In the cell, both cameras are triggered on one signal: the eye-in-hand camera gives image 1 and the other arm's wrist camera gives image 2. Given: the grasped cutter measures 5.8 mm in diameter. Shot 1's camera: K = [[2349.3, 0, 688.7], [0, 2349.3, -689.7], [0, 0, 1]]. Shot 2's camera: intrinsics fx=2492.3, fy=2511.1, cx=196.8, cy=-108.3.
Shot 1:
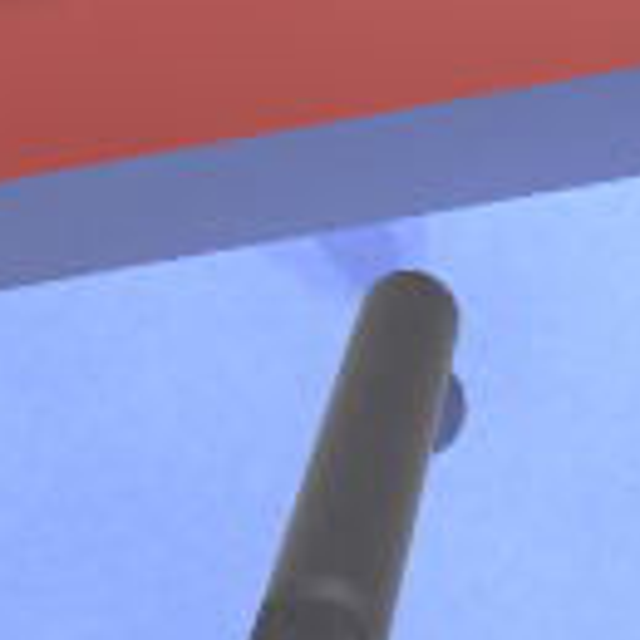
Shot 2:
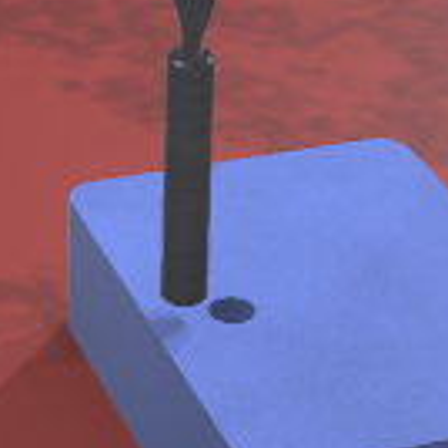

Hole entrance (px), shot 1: [413, 406]
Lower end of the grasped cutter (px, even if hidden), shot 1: [409, 317]
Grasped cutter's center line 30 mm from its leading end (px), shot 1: [328, 610]
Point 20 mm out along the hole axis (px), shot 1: [365, 596]
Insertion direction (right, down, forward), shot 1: [0.00, 0.00, 1.00]
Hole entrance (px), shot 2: [231, 310]
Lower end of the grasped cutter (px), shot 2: [183, 297]
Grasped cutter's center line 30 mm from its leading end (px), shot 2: [190, 77]
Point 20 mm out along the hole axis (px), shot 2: [237, 166]
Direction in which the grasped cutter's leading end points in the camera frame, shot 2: [-0.03, 0.93, 0.37]
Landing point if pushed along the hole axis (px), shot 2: [183, 313]
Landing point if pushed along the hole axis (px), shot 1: [414, 300]

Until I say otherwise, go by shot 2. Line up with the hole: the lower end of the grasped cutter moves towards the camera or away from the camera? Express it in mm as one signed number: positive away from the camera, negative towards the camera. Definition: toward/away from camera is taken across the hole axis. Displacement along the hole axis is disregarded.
1

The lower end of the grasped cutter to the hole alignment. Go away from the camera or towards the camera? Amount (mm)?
Away, 1 mm

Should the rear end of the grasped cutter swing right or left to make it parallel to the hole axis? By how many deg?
0°
